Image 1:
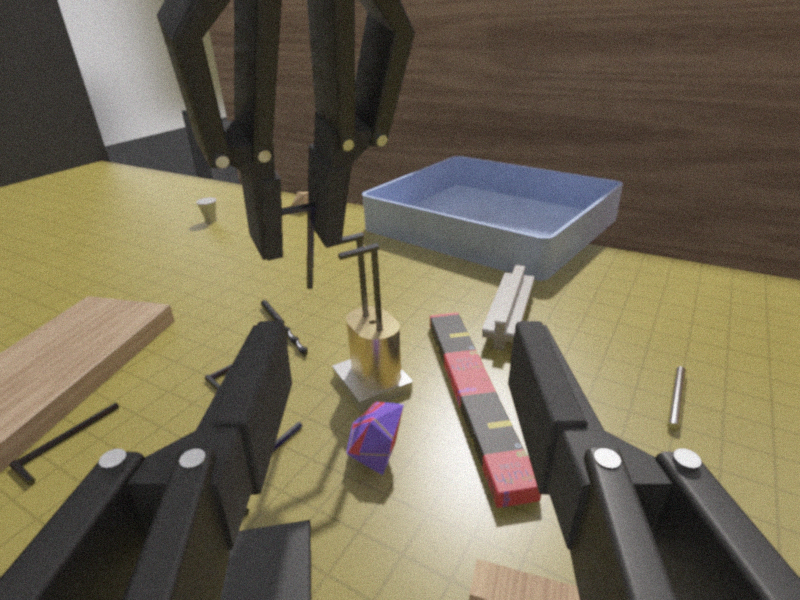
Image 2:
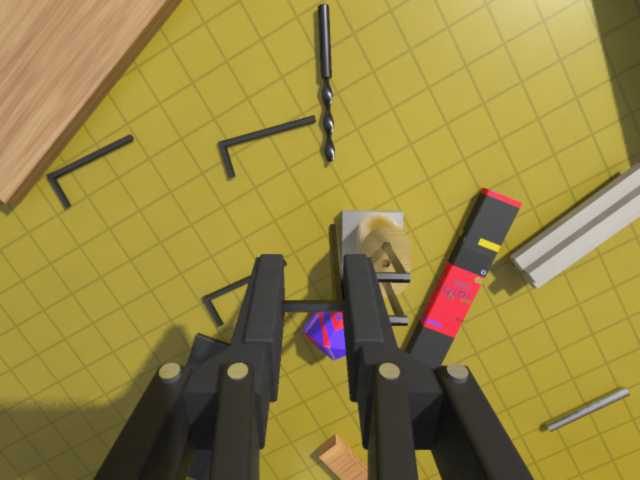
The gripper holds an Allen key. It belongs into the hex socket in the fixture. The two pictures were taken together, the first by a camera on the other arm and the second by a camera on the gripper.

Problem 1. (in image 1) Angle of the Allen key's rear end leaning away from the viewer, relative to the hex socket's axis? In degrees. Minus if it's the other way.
-15.8
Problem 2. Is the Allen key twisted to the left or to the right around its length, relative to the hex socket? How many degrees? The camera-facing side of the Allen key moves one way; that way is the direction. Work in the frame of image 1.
Can't tell exactly from this view: probably between 4.0° left and 25.0° right. A closer look or another angle would help.
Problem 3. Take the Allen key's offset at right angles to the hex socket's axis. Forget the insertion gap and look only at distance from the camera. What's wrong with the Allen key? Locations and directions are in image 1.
Too far from the camera.
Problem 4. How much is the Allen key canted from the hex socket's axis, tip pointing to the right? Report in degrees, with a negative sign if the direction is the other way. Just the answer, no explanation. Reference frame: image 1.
-7.6
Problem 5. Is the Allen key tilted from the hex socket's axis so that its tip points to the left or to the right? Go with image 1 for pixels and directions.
Left
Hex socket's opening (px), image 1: [372, 322]
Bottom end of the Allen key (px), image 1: [309, 287]
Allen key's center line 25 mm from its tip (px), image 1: [310, 250]
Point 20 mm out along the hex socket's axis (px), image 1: [370, 289]
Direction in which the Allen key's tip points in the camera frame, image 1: [-0.14, 0.71, 0.69]
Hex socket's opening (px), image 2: [385, 263]
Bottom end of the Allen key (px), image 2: [332, 227]
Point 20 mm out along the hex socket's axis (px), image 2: [392, 276]
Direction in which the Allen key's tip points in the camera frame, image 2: [0.00, -0.50, 0.87]
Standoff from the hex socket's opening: 19.1 mm
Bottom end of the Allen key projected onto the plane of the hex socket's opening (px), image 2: [332, 219]
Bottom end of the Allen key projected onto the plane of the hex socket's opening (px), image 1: [314, 318]
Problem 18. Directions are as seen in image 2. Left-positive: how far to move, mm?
-24.8 mm
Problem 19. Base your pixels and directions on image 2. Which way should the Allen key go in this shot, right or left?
It should go right.
